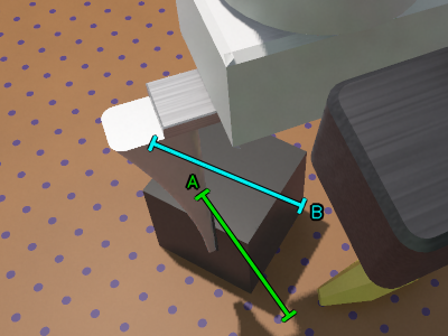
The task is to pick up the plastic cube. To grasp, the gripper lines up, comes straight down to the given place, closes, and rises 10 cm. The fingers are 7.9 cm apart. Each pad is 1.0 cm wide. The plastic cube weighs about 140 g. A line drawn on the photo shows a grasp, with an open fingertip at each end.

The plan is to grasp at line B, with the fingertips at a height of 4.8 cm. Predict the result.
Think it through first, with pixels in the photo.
Open fingertips: (152, 143) and (301, 205)
Way in: clear.
The fingers overlap it by 0.6 cm from their tips.
Width at the pads: 5.4 cm
Once gripped, the pads press on it head-on.
Weight: about 140 g
Center of mass: (230, 200), 0.1 cm horizontally from the middle of where it's gripped
The pads can hold that.
Answer: It's held firmly, and lifts cleanly.
